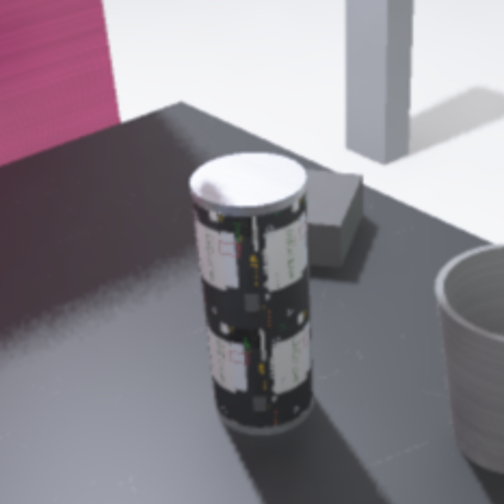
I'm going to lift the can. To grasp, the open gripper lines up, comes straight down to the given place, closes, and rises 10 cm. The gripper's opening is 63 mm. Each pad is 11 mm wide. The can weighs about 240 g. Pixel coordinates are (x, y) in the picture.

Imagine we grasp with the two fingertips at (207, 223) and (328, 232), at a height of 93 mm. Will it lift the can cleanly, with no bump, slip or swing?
No.
